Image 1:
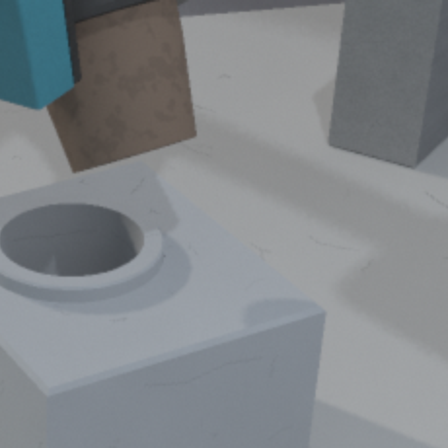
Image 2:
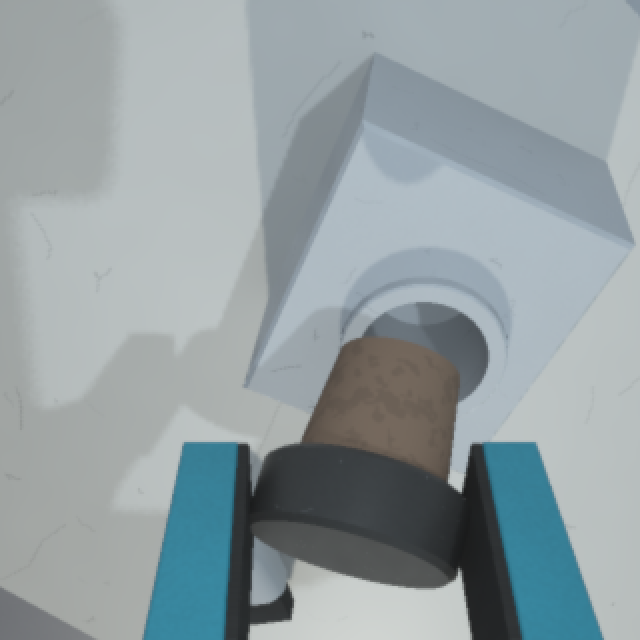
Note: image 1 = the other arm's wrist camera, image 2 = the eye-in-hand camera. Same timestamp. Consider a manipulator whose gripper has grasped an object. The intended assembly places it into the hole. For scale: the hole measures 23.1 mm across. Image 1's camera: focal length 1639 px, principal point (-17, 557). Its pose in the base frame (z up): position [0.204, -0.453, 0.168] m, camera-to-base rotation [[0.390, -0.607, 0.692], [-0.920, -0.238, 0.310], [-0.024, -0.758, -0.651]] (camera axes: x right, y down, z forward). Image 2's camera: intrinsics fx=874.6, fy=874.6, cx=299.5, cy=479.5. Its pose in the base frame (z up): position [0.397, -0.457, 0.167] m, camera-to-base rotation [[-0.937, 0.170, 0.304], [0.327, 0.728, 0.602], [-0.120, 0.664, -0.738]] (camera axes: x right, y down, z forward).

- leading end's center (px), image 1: (134, 155)
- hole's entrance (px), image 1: (71, 238)
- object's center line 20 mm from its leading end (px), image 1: (99, 21)
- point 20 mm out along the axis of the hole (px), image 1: (72, 121)
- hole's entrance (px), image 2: (422, 359)
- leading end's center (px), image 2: (399, 367)
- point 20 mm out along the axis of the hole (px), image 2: (419, 430)
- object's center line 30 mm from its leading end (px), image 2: (349, 548)
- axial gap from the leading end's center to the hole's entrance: 15.7 mm
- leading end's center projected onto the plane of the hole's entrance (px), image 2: (402, 314)
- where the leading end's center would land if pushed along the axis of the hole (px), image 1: (131, 246)
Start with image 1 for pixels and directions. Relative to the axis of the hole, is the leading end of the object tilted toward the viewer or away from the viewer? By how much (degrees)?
toward, 28 degrees
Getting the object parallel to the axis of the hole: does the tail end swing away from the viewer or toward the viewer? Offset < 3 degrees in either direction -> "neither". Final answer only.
toward
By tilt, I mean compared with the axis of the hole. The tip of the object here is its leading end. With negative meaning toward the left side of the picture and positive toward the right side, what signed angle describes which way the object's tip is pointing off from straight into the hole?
+17°
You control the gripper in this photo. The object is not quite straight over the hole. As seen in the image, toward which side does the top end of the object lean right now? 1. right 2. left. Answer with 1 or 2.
2
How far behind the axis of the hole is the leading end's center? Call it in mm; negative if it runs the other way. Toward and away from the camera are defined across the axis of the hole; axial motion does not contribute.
-2.2
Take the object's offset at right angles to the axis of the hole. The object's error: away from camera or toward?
Toward the camera.
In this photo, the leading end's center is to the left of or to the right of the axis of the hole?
right
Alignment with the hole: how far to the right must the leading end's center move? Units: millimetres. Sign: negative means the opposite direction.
-9.4
